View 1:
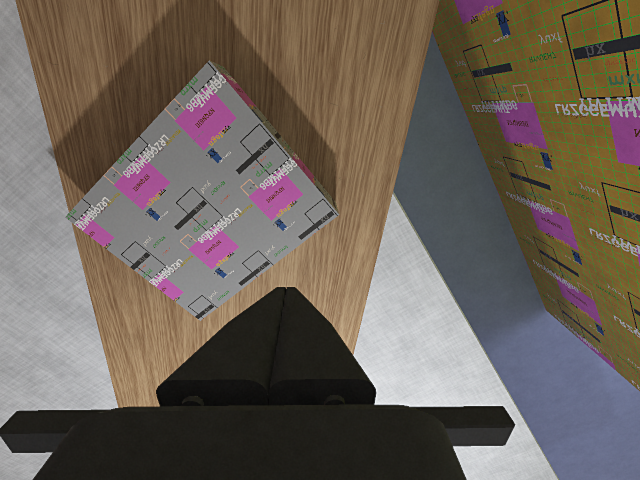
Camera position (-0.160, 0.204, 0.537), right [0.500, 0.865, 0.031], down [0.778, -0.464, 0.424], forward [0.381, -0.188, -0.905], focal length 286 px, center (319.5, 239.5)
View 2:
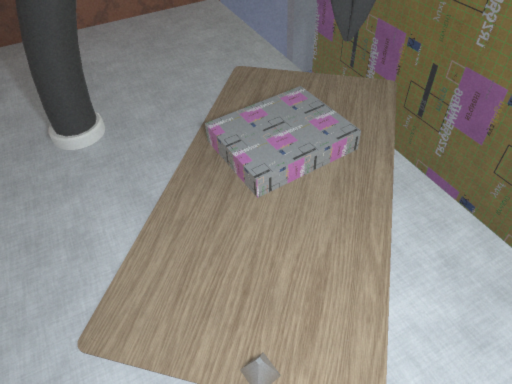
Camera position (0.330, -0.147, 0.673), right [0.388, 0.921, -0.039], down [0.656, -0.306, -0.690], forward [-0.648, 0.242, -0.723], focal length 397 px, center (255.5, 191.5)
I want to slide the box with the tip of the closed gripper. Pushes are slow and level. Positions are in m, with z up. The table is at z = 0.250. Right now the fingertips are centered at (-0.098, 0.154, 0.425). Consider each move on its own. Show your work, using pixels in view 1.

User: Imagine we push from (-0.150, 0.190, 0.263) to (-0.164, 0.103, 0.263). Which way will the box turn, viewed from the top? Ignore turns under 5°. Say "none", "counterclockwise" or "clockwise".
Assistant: Center of mass: (210, 209)
Path: (302, 125) to (214, 162)
Looking along the push, its line passes 0.038 m right of the center of mass.
Pushing on the right turns it counterclockwise.
Answer: counterclockwise

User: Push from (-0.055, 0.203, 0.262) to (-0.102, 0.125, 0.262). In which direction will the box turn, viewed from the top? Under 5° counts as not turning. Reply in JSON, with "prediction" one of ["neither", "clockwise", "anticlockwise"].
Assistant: Center of mass: (210, 209)
Path: (362, 206) to (272, 205)
Looking along the push, its line passes 0.003 m right of the center of mass.
That leaves almost no lever to turn it.
Answer: {"prediction": "neither"}

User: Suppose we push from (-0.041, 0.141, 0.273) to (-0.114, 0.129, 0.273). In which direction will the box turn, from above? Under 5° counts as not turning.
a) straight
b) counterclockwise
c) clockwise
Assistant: Center of mass: (210, 209)
Path: (316, 249) to (266, 196)
Looking along the push, its line passes 0.052 m right of the center of mass.
Pushing on the right turns it counterclockwise.
Answer: b

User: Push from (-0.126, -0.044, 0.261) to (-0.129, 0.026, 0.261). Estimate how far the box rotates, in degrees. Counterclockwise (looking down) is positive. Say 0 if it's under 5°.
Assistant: Center of mass: (210, 209)
Path: (128, 262) to (177, 230)
The line of the push goes through the center of mass.
That leaves almost no lever to turn it.
Answer: 0

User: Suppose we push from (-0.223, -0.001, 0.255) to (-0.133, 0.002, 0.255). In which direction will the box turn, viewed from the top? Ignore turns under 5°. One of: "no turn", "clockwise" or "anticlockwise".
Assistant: Center of mass: (210, 209)
Path: (88, 162) to (159, 235)
Looking along the push, its line passes 0.071 m right of the center of mass.
Pushing on the right turns it counterclockwise.
Answer: anticlockwise

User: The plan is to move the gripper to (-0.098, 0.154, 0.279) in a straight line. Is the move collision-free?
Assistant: Path of the gripper's tip: (286, 290) to (298, 198)
Height above the table: 0.175 m to 0.029 m
After 0.137 m, a finger hits the box at (297, 199).
Answer: No.

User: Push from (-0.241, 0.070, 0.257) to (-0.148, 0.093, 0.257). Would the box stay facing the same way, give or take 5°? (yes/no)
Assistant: Center of mass: (210, 209)
Path: (128, 102) to (218, 181)
Looking along the push, its line passes 0.023 m left of the center of mass.
Pushing on the left turns it clockwise.
Answer: no

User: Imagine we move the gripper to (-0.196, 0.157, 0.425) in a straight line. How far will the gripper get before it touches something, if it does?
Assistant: Path of the gripper's tip: (286, 290) to (133, 81)
Height above the table: 0.175 m to 0.175 m
Nothing is in the way.
Answer: All the way
